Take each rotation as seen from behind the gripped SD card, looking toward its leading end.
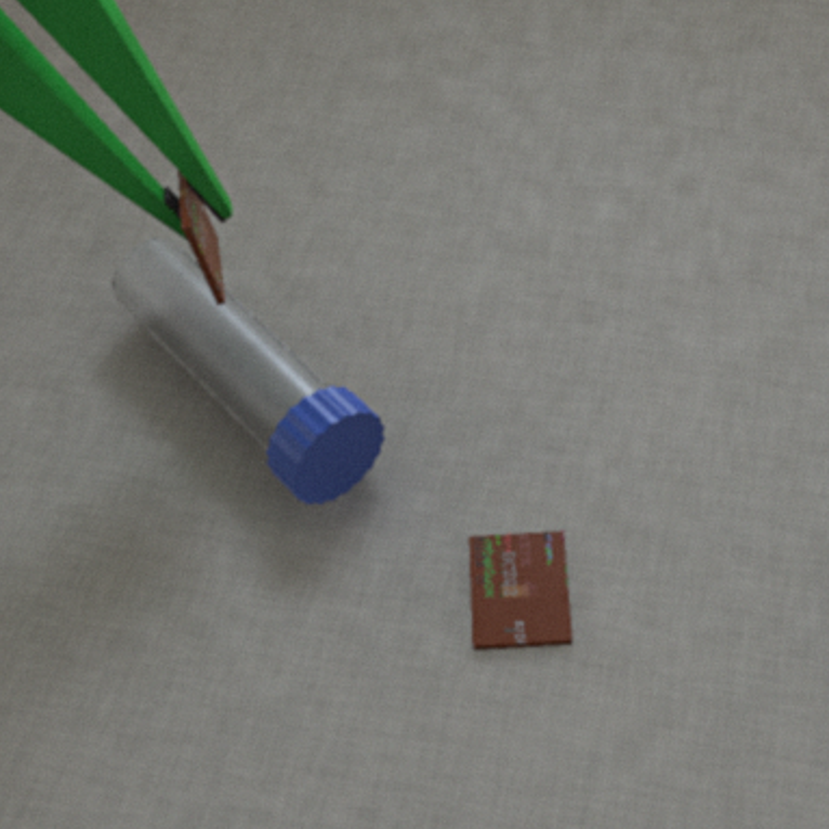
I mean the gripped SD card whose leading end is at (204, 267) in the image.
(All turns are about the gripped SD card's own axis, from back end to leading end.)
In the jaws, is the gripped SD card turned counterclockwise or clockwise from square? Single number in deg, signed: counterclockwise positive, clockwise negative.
16.1
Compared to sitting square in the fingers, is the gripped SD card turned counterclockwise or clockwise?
Counterclockwise
